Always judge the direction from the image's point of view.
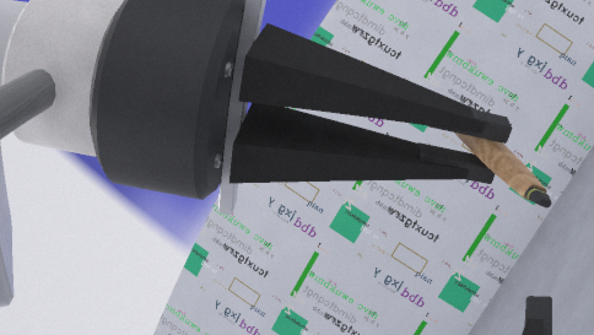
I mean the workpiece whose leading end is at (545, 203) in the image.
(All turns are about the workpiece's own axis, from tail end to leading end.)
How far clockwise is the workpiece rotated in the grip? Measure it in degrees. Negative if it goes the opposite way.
18
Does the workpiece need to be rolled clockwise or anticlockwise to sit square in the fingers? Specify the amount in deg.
Anticlockwise, 18°
